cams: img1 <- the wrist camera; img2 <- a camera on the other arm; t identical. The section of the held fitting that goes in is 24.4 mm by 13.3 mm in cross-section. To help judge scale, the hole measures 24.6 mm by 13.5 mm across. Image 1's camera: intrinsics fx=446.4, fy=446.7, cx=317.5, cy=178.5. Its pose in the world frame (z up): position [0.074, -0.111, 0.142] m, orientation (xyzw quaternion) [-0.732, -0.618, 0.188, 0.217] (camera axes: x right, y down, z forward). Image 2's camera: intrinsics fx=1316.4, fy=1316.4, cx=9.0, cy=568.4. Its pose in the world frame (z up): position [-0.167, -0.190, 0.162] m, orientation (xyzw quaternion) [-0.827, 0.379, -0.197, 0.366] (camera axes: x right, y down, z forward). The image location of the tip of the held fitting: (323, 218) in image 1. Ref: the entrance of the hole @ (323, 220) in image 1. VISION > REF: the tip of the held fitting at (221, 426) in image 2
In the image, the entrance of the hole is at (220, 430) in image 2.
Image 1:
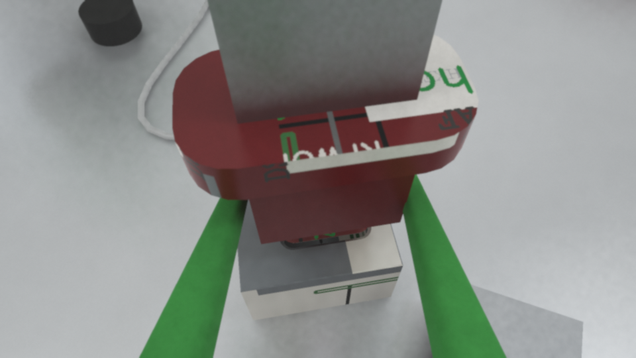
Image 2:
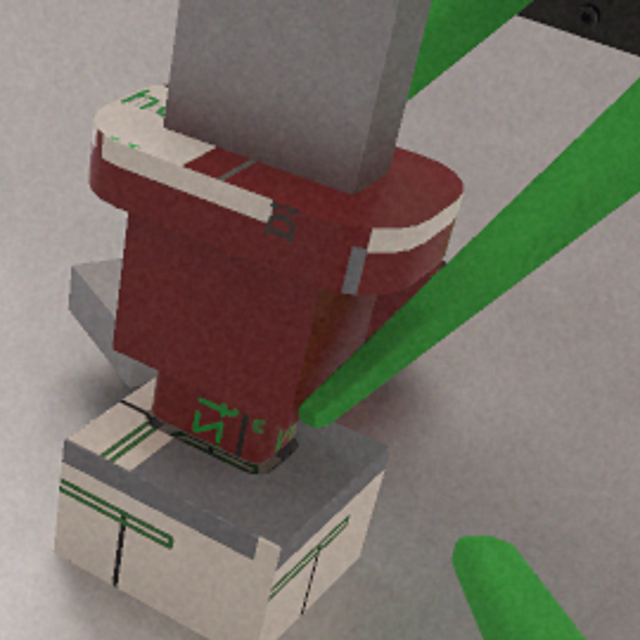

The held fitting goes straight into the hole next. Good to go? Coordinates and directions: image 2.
Yes. It's lined up and straight, so slide it straight in.

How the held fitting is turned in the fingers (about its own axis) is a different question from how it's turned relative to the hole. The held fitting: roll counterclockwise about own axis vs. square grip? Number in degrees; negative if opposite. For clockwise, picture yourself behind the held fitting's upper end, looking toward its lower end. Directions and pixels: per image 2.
10

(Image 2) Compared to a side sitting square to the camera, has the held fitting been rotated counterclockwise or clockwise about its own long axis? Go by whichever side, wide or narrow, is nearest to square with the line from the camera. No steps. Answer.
Clockwise
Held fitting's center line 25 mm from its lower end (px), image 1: (323, 169)
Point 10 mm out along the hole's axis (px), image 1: (323, 203)
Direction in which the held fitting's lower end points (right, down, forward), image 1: [0.01, 0.55, 0.84]
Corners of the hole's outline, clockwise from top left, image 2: (143, 419), (185, 389), (298, 442), (259, 475)
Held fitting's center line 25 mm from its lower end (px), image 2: (244, 303)
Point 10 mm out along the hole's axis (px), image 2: (229, 383)
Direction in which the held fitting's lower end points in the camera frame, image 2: [-0.05, 0.75, 0.66]
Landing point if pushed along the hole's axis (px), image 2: (220, 430)
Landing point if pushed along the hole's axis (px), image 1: (323, 220)
